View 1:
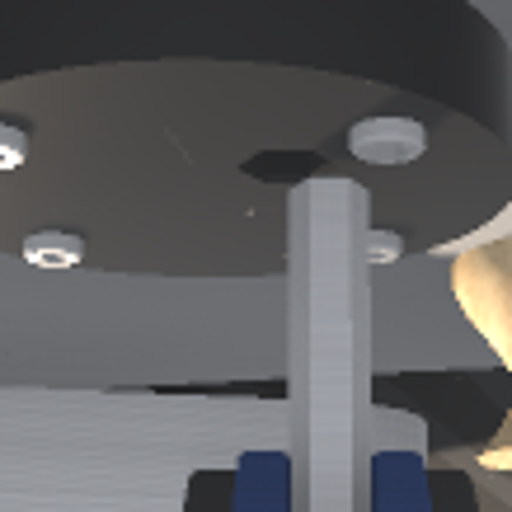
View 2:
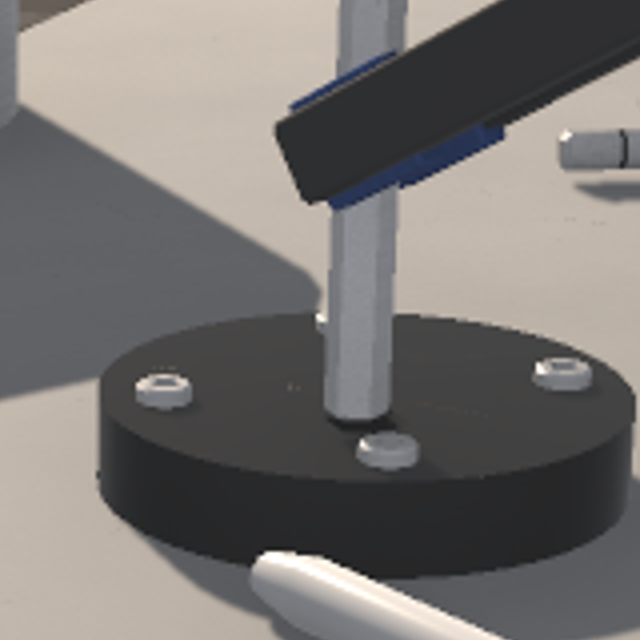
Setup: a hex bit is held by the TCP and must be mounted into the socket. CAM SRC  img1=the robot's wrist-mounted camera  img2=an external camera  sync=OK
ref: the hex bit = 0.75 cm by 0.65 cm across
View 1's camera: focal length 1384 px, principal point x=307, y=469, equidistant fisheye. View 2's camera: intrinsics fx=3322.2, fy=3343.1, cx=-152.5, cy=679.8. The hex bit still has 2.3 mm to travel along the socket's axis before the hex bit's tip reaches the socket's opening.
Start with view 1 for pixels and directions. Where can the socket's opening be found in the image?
x=287, y=167

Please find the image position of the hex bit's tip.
x=329, y=185

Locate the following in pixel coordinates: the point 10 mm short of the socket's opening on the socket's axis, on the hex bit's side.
x=287, y=266

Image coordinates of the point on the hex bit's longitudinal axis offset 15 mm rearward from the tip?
x=329, y=338

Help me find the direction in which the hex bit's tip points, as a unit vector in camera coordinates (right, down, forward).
[0.00, -0.99, 0.14]

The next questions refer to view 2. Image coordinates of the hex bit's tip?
x=356, y=412

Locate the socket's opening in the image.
x=367, y=421

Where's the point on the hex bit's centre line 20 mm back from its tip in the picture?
x=363, y=245

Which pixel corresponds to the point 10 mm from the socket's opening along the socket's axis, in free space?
x=370, y=339

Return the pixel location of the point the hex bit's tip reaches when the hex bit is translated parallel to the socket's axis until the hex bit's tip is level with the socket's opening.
x=355, y=431

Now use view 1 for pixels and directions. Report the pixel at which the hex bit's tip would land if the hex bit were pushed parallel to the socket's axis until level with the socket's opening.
x=329, y=163

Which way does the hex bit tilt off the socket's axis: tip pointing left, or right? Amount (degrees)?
0°

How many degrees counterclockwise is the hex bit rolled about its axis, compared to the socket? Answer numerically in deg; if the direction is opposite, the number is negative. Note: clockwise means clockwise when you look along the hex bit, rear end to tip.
0

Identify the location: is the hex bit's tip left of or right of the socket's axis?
Right

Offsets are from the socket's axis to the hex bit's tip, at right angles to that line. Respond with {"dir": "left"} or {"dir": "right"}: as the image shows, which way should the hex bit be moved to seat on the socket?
{"dir": "left"}

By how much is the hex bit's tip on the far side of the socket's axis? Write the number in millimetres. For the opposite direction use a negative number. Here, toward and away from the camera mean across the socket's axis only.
-1.1

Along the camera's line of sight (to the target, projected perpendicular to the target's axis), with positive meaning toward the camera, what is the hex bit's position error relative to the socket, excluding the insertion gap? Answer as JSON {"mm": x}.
{"mm": 1.1}
